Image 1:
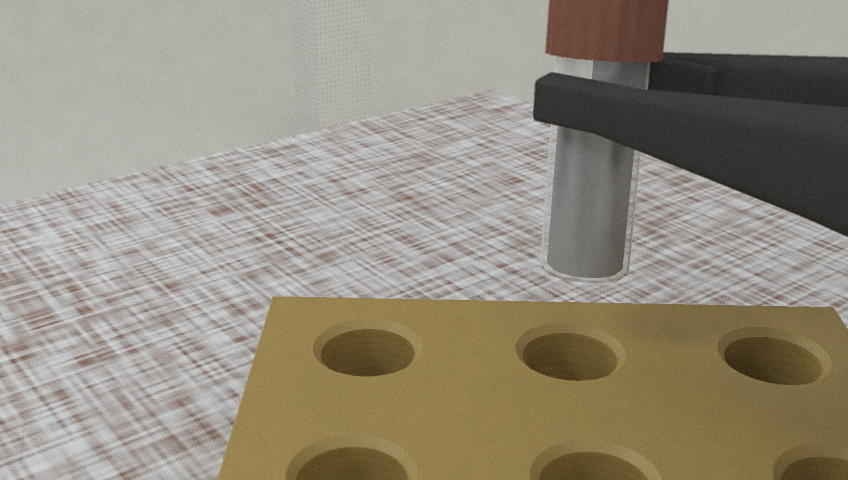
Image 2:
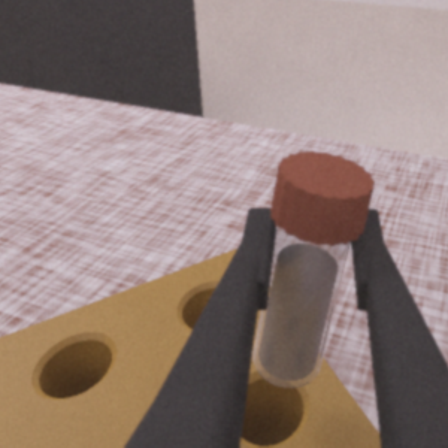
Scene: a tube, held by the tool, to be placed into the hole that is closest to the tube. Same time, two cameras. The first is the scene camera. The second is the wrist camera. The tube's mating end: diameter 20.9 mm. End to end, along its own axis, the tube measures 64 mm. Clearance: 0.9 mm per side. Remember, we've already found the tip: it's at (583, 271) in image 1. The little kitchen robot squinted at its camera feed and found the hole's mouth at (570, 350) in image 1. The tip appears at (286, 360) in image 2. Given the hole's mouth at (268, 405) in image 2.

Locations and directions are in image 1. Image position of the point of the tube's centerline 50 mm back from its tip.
(603, 58)

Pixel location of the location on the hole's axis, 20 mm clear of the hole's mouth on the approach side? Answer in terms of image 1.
(576, 276)

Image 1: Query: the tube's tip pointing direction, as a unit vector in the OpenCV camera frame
[-0.05, 0.96, 0.26]

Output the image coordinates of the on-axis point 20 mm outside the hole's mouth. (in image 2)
(266, 359)

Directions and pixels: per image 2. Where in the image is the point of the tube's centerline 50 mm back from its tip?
(317, 218)

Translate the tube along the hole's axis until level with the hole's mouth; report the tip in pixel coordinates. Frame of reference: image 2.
(287, 402)

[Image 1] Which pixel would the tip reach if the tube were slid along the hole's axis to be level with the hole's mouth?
(578, 338)

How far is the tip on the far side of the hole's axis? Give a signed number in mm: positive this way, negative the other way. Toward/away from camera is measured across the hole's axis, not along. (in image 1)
5.9

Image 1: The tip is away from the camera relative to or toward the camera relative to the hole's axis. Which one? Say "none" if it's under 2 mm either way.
away

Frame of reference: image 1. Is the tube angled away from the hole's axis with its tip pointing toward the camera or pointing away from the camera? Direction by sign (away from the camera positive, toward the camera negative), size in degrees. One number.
-11

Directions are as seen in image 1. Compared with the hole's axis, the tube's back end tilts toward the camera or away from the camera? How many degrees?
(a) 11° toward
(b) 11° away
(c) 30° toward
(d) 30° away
b

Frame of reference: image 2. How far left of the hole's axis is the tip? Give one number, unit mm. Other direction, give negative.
-6.1

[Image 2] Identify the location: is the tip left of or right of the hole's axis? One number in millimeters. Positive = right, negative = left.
6.1

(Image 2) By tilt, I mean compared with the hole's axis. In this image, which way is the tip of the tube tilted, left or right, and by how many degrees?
Left, 10 degrees

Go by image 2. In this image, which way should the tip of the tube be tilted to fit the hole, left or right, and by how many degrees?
Right, 10 degrees
